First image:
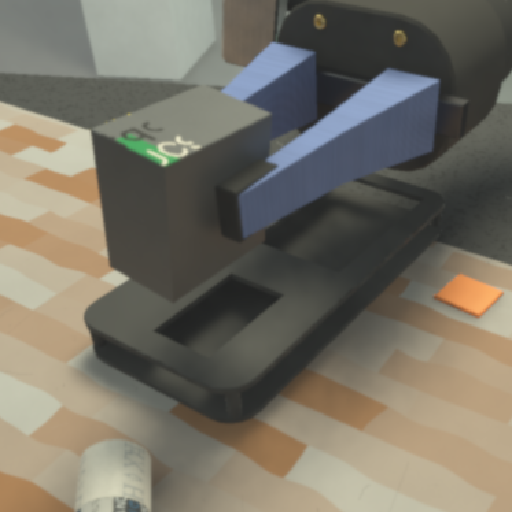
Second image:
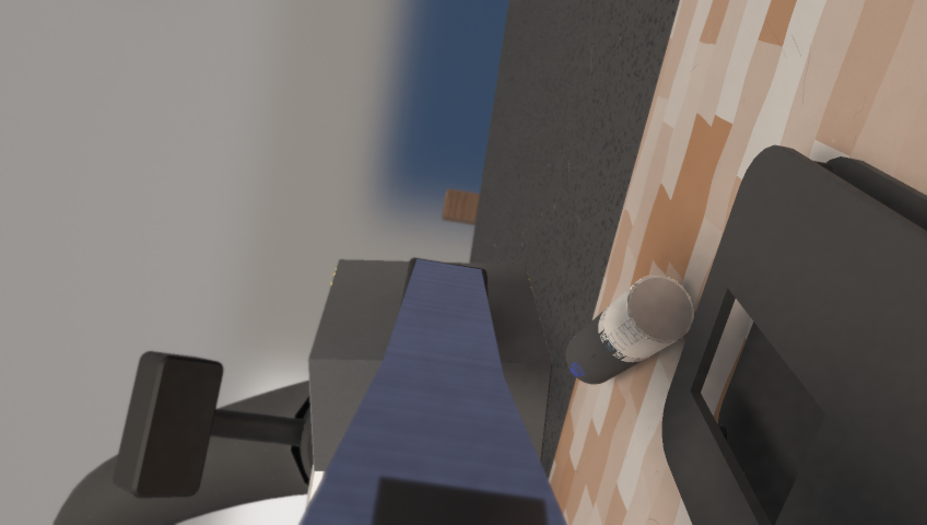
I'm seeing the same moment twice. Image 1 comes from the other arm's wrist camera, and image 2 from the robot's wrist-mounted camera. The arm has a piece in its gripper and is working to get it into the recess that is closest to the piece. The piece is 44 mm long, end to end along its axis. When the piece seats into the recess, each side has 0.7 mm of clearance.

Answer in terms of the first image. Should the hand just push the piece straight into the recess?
Not yet. Tilt the piece's rear end 6° to the left and 4° further from the camera, pivoting on its leading end. Move the piece 7 mm to the right and 19 mm further from the camera. Then slide it straight in.
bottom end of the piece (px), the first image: [190, 253]
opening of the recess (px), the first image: [220, 312]
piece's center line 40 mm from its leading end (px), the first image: [186, 136]
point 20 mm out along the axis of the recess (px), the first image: [214, 268]
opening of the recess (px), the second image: [745, 400]
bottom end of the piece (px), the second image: [532, 359]
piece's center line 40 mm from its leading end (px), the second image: [347, 355]
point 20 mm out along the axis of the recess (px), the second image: [646, 386]
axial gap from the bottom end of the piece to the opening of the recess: 39 mm
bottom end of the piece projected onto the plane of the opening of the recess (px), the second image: [702, 383]
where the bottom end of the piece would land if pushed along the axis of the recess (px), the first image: [206, 346]
